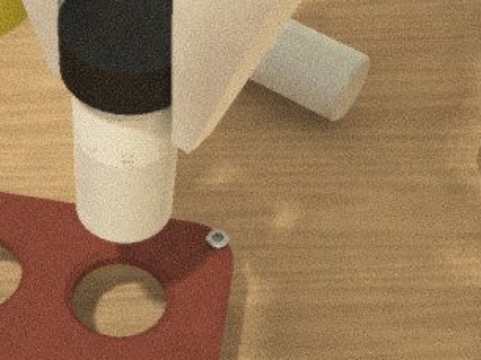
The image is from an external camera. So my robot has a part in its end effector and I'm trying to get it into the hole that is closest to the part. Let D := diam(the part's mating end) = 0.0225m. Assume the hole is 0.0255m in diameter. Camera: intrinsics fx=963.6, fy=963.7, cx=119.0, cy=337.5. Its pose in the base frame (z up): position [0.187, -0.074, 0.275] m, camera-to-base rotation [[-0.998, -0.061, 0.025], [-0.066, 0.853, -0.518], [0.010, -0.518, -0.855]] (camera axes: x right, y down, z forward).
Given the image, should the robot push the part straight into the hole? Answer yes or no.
Yes. It's lined up and straight, so push it straight in.
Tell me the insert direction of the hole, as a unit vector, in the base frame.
[0.00, 0.00, -1.00]
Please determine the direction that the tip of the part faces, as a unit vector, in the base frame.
[0.00, 0.00, -1.00]
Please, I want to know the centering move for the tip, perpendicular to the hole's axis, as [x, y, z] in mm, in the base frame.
[0.6, 1.0, 0.0]
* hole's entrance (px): [119, 291]
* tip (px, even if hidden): [124, 206]
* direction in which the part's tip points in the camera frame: [-0.01, 0.52, 0.86]
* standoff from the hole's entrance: 34 mm
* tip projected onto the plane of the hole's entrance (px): [122, 289]
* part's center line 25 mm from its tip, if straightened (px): [125, 132]
